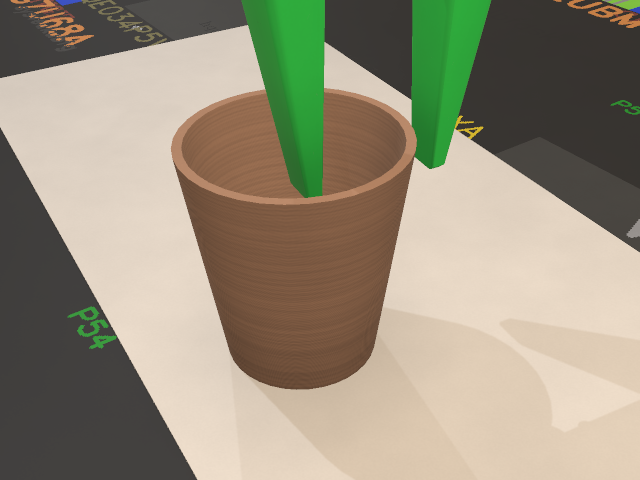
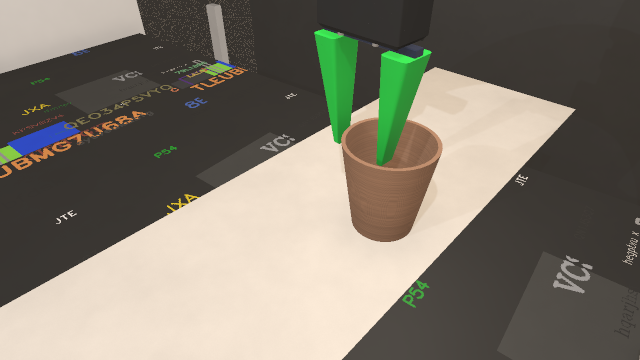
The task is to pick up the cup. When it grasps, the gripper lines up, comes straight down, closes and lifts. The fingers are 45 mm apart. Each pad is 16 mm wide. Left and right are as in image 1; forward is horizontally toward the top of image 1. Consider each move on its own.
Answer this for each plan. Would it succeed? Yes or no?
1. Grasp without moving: Yes
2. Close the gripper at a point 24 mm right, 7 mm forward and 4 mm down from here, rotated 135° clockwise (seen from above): No
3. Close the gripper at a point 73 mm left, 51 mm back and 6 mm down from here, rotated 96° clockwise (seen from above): No
